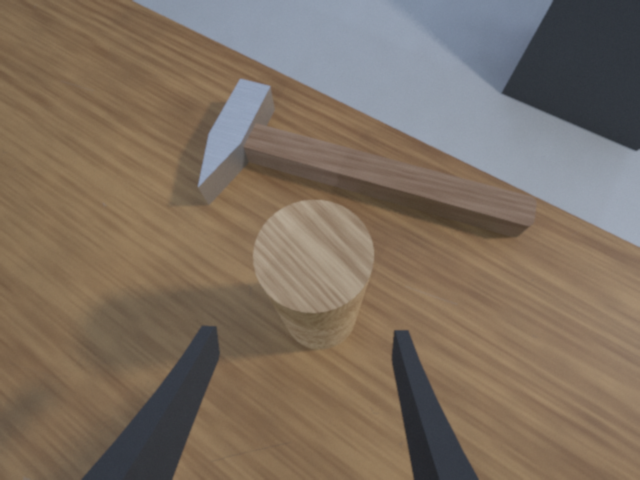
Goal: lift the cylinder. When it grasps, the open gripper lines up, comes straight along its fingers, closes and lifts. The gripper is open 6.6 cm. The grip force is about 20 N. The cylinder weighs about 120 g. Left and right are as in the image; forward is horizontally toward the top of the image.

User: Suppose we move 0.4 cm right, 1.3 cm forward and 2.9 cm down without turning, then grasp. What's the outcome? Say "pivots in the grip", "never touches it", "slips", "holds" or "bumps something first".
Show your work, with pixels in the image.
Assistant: Open fingertips: (247, 321) and (390, 324)
Their height above the table: 7.8 cm
Way in: clear.
The fingers overlap it by 1.1 cm from their tips.
They meet a corner or a slope.
That's too steep for friction to hold.
Answer: slips
